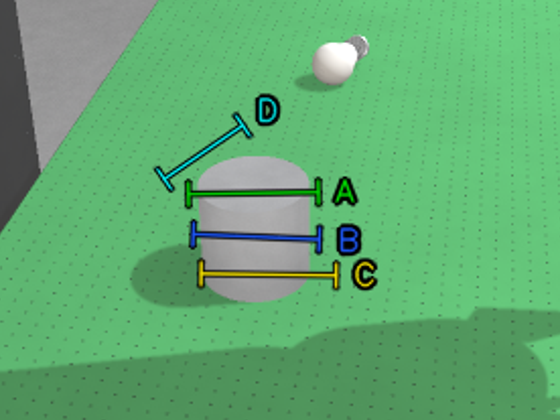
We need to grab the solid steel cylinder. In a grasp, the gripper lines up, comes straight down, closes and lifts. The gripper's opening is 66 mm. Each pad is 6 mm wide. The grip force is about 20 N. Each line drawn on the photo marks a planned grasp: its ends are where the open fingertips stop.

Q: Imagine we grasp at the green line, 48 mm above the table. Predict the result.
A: It's held firmly, and lifts cleanly.
